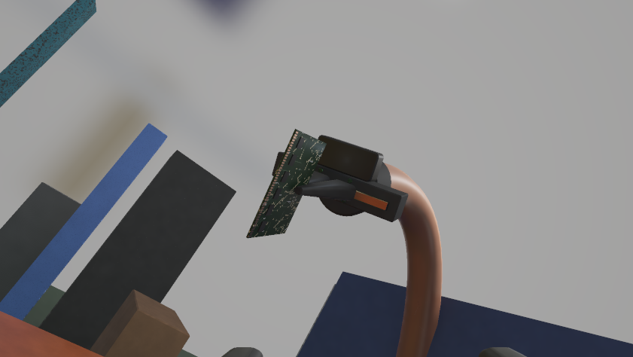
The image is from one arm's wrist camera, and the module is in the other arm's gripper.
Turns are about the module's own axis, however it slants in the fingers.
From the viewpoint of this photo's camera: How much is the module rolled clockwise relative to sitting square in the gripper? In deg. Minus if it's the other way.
6
